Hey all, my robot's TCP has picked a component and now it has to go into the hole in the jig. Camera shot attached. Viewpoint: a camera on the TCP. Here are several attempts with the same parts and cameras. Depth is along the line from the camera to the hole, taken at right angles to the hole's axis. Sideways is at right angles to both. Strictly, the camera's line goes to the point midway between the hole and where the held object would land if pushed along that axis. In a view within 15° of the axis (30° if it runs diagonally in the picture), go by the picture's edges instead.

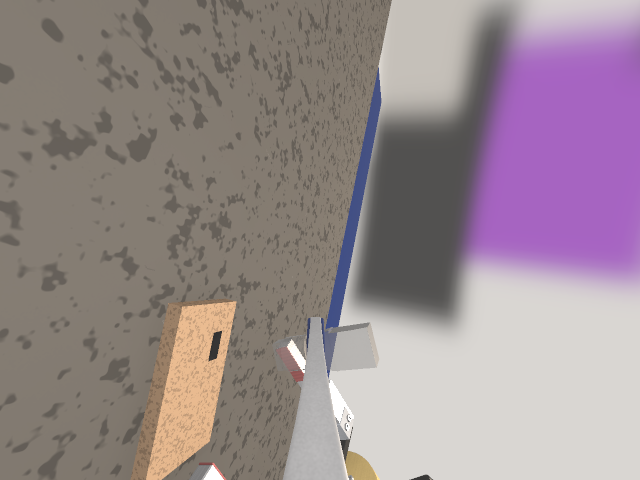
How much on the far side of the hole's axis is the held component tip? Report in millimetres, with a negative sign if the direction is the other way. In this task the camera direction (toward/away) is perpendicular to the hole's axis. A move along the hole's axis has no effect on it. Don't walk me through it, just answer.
12.6
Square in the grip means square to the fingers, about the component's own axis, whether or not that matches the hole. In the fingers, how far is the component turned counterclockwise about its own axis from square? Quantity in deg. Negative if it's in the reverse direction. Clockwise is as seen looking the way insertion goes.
-18
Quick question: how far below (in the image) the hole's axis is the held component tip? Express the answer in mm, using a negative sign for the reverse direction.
-4.5
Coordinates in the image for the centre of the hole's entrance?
(215, 345)
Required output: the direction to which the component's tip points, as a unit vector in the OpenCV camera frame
[-0.91, 0.24, 0.34]
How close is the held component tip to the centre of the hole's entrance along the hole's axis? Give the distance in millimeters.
30.2 mm

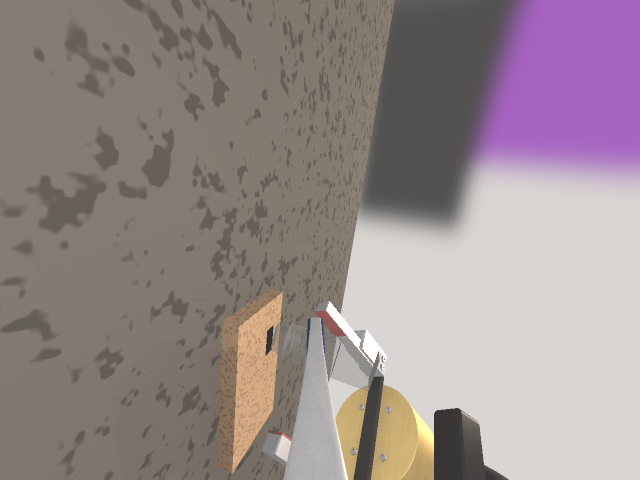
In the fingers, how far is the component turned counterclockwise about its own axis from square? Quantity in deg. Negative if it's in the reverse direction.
-5
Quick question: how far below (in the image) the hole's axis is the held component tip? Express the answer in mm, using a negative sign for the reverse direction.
-3.1
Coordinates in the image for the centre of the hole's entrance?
(269, 340)
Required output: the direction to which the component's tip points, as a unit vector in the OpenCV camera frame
[-0.95, -0.28, 0.14]
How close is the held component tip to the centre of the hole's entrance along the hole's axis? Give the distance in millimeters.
2.1 mm

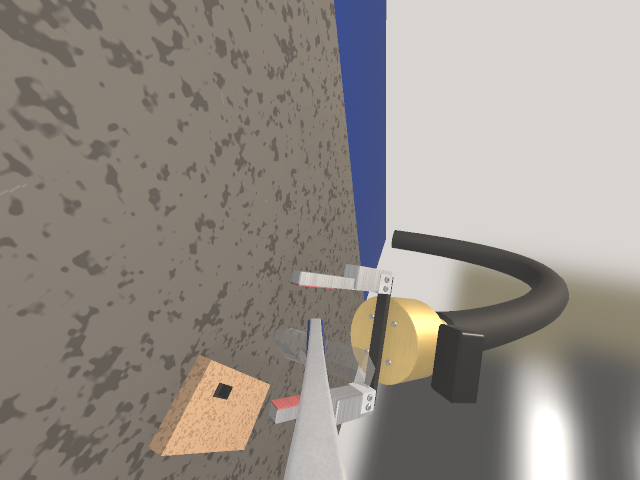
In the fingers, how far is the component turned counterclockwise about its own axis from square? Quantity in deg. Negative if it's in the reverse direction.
29
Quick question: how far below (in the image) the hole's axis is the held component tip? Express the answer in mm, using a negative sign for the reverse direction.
-33.6
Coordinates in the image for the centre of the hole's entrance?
(223, 391)
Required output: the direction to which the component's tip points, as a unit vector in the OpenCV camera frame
[-0.83, -0.06, 0.55]
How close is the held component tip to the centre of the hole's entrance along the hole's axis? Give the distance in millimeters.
20.6 mm

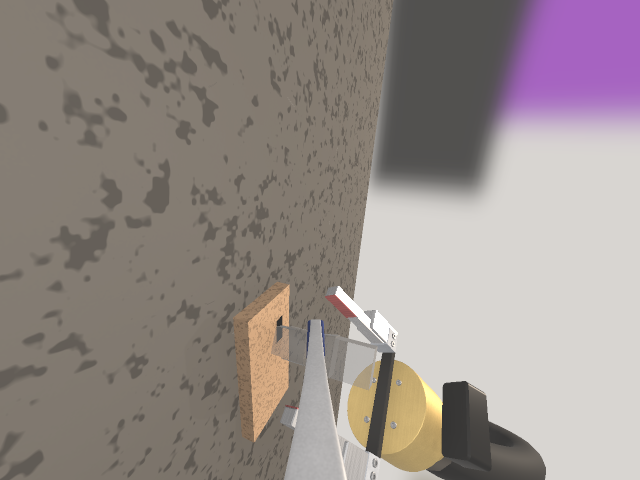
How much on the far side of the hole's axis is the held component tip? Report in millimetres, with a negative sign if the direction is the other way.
-5.5
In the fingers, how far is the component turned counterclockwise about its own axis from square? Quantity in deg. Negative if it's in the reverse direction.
-28
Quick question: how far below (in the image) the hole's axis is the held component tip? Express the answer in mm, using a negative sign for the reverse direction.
5.4
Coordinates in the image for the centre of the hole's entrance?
(279, 329)
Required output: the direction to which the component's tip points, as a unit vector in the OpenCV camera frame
[-0.92, -0.12, 0.37]
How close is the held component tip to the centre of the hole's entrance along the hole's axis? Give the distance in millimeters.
2.3 mm

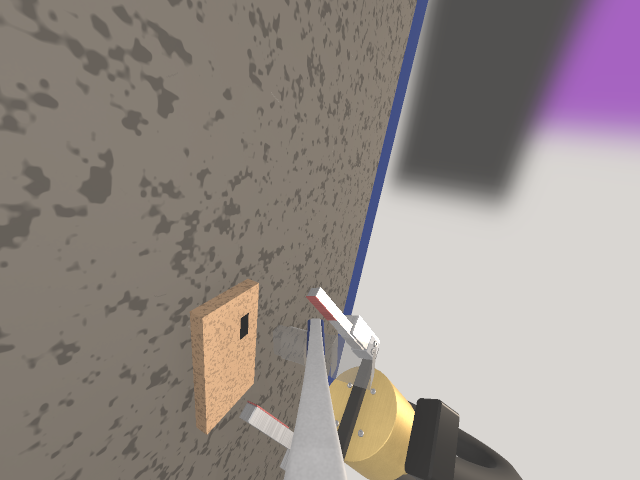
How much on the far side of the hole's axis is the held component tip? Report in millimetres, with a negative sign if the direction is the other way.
1.1
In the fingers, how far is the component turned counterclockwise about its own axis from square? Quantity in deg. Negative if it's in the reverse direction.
-1
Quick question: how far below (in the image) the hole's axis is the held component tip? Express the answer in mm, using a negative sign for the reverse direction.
-1.2
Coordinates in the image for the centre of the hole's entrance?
(244, 326)
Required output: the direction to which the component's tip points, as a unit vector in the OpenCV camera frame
[-0.92, -0.12, 0.37]
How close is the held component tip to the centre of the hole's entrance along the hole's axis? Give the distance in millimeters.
20.4 mm

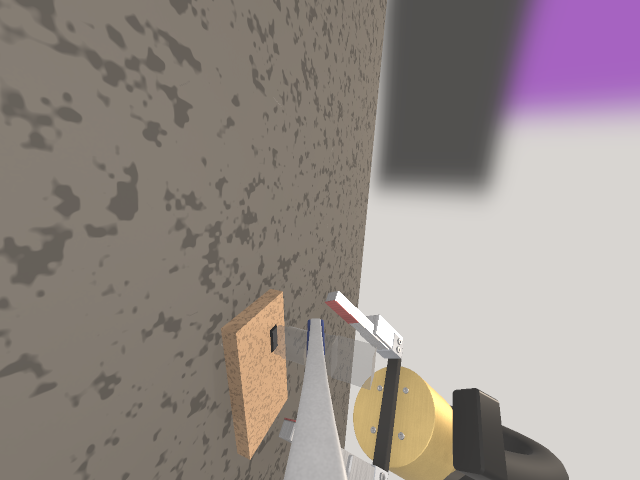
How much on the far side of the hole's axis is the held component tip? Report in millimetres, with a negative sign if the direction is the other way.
0.0
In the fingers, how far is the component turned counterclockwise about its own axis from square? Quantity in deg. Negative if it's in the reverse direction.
0
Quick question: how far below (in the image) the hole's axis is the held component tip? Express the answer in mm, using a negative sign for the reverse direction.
0.0
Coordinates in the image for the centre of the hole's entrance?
(273, 338)
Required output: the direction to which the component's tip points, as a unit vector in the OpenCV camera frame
[-0.92, -0.12, 0.37]
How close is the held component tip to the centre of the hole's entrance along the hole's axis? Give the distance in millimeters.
1.4 mm

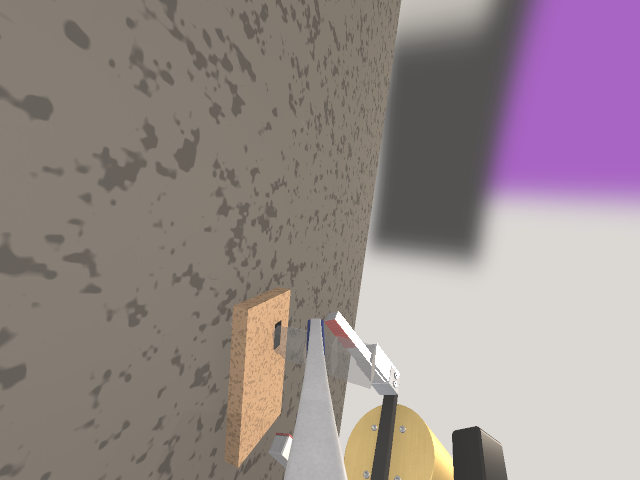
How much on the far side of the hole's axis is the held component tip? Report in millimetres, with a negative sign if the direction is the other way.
-0.4
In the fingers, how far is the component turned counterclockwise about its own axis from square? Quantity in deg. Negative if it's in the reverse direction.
7
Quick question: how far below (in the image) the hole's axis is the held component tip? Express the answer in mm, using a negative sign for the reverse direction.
2.2
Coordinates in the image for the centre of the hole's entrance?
(277, 334)
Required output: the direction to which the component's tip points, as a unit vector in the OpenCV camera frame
[-0.92, -0.12, 0.37]
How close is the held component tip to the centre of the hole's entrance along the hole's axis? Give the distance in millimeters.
0.1 mm

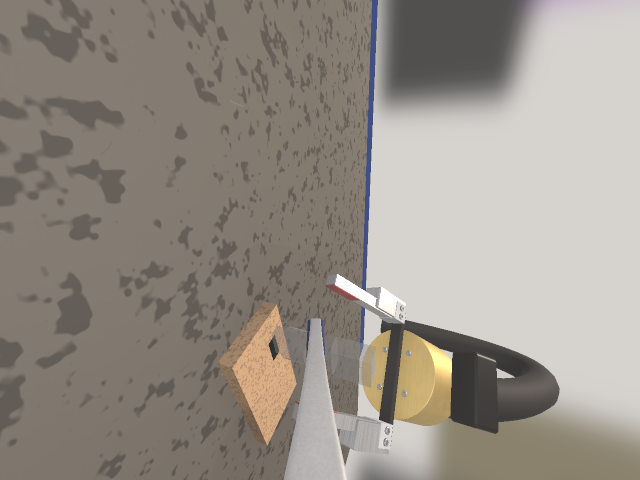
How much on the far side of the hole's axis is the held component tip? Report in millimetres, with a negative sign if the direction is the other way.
-7.5
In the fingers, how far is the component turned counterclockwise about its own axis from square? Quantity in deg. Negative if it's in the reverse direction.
14
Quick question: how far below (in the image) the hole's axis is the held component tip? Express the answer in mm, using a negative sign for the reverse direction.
-4.7
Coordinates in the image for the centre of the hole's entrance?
(274, 347)
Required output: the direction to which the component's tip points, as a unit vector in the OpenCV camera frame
[-0.92, -0.12, 0.37]
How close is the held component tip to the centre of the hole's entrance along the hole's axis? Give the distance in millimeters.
3.2 mm
